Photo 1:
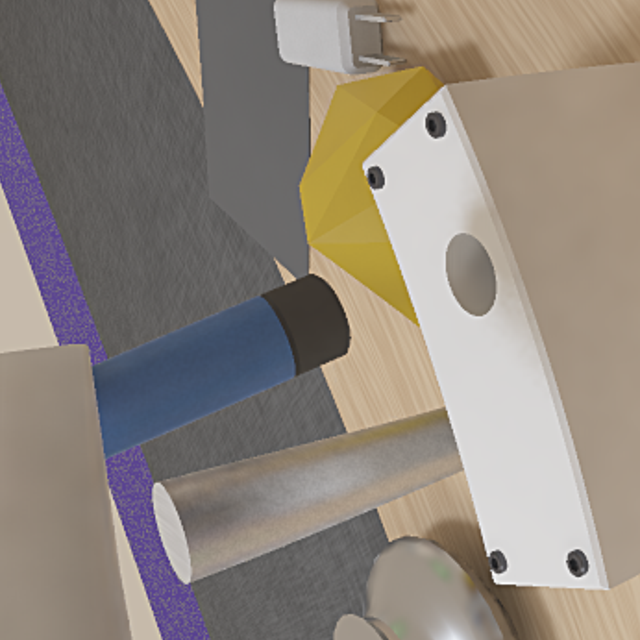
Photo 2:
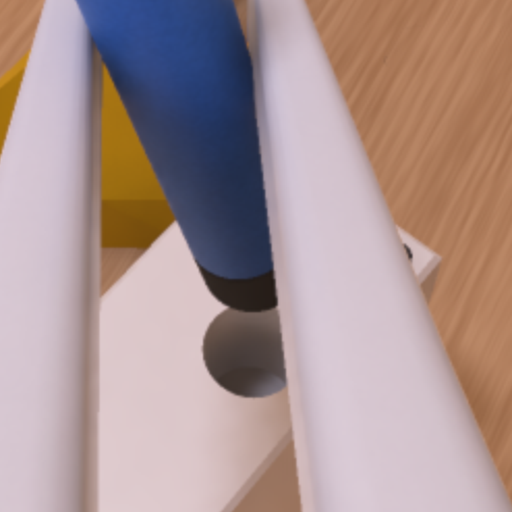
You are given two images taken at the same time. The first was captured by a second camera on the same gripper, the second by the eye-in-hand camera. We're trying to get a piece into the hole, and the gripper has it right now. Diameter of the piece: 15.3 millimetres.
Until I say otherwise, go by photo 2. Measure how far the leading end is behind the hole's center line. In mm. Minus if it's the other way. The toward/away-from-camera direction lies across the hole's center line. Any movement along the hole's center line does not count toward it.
0
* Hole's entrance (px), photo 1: (470, 275)
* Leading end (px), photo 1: (332, 312)
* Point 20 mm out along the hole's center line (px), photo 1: (383, 298)
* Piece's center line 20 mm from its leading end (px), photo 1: (229, 356)
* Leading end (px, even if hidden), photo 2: (256, 264)
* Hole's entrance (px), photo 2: (252, 349)
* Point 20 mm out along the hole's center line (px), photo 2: (255, 295)
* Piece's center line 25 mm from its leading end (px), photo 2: (223, 176)
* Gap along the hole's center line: 31 mm
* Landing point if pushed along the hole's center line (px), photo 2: (252, 350)
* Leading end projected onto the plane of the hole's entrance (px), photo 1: (470, 275)
